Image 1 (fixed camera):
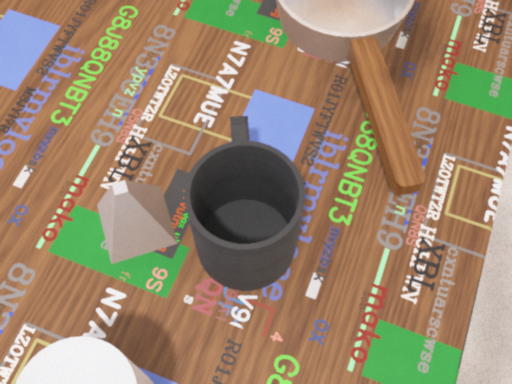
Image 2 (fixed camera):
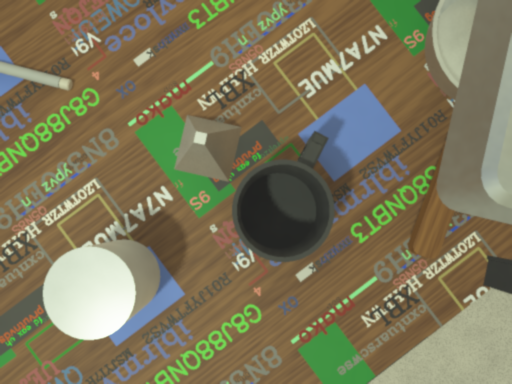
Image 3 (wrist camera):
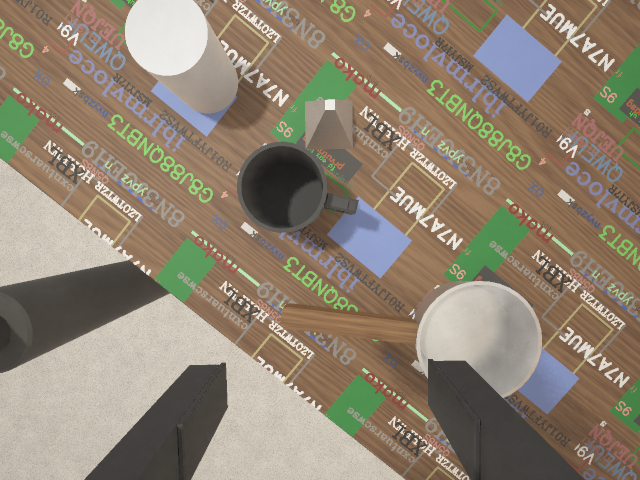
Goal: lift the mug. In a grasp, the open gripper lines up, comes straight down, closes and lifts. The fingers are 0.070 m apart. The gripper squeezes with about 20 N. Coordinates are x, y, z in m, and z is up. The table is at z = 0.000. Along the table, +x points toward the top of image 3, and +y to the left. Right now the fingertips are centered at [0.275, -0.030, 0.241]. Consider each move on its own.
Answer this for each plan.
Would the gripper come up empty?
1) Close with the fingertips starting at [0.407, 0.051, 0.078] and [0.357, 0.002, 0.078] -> No.
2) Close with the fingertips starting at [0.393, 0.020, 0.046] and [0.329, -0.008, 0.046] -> Yes.
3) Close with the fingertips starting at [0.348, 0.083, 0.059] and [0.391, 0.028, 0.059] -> Yes.
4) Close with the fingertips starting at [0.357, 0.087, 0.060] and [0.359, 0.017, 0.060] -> No.
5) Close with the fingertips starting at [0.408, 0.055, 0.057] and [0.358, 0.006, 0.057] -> No.
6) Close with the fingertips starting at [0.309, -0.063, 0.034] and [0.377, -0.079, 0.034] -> Yes.
